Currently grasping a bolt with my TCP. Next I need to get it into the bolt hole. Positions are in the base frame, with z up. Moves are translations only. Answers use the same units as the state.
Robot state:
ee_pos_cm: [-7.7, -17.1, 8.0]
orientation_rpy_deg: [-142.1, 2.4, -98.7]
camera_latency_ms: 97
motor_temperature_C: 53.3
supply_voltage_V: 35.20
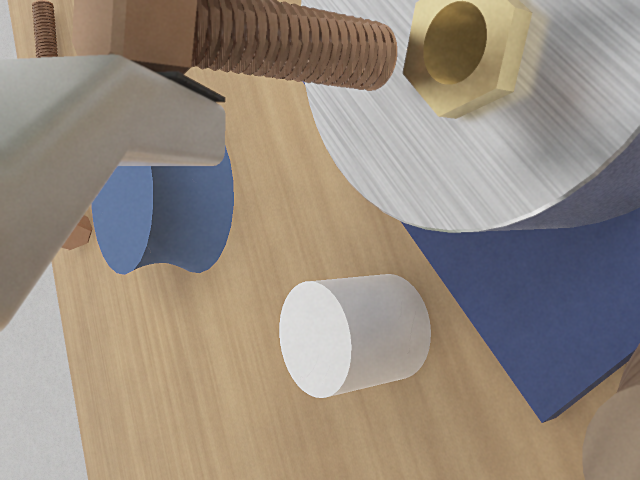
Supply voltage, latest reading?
35.20 V
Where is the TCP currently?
[-7.7, -17.1, 8.0]
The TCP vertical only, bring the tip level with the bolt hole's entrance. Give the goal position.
[-7.7, -17.1, 7.7]
